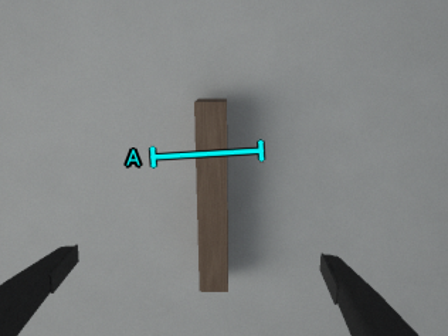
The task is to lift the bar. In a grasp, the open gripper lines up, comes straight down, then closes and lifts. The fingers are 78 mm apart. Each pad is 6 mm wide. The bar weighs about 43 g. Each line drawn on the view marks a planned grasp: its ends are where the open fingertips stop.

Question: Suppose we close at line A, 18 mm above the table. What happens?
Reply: It's held firmly, and lifts cleanly.
